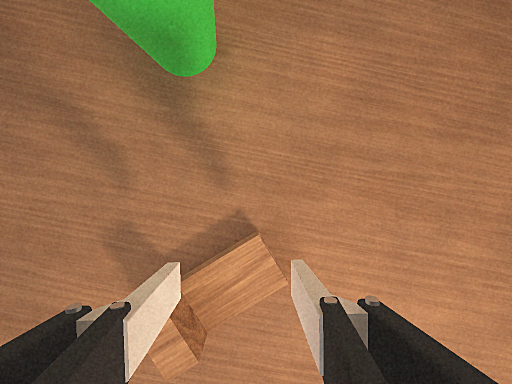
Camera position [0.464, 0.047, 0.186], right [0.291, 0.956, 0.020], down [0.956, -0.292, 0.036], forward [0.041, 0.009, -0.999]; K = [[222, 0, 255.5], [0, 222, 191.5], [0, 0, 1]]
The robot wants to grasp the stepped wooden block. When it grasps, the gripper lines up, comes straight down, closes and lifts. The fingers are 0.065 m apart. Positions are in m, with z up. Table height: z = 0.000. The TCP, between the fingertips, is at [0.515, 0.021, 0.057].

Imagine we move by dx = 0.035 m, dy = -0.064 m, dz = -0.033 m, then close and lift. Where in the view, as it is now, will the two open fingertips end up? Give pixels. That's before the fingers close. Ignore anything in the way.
[125, 331] and [214, 329]

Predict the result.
It's held firmly, and lifts cleanly.
